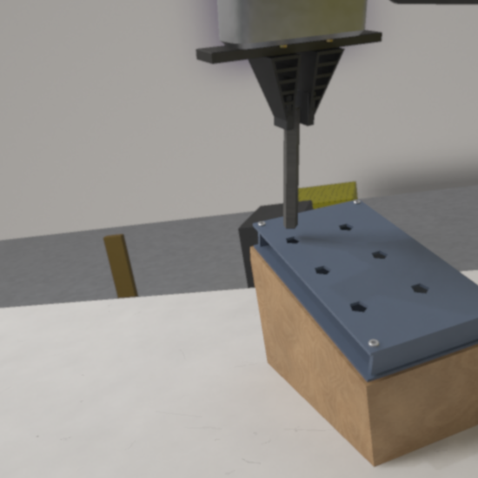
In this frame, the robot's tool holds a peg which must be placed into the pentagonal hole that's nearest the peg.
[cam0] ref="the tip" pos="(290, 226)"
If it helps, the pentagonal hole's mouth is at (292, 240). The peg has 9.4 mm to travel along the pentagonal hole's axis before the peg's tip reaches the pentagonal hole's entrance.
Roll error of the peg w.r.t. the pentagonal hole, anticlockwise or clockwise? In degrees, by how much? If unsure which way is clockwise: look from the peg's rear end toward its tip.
Can't tell exactly from this view: somewhere between 9° clockwise and 23° anticlockwise. I'd look again from closer, or from another side.
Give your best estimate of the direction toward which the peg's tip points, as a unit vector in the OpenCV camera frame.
[0.02, 0.85, 0.53]
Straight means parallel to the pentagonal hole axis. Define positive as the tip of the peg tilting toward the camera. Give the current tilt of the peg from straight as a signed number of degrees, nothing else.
2
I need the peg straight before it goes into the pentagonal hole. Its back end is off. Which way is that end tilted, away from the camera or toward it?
Away from the camera.
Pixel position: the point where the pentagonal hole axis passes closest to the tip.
(292, 229)
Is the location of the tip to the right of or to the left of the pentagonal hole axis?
Left
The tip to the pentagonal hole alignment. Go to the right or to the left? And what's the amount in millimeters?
Right, 2 mm
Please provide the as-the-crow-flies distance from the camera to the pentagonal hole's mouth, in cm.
39.9 cm
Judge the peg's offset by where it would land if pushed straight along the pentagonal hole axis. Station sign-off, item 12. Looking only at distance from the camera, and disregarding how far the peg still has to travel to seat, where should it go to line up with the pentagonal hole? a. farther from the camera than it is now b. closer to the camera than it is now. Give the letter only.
b
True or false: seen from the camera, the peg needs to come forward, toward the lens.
True
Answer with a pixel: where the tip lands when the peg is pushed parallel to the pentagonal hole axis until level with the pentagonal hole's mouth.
(290, 237)
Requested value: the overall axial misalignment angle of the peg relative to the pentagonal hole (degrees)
2°
